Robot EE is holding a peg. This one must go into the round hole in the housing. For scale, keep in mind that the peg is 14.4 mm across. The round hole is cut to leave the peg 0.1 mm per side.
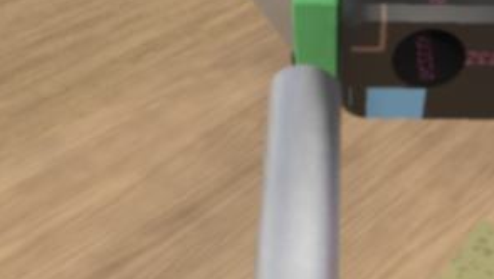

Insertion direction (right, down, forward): [-0.01, -0.85, 0.52]
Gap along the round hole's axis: 3.2 mm
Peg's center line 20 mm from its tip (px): (301, 170)
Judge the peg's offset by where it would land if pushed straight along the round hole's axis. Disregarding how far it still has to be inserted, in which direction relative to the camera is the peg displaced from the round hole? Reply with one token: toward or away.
away
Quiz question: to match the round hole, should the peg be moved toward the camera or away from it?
Toward it
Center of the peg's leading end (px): (305, 93)
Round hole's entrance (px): (428, 59)
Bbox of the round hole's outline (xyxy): [391, 28, 466, 88]
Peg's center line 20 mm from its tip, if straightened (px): (301, 170)
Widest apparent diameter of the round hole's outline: 75 px
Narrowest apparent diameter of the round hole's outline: 59 px
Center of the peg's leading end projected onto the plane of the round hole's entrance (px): (306, 82)
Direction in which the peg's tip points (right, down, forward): [-0.01, -0.85, 0.52]
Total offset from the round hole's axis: 24.9 mm
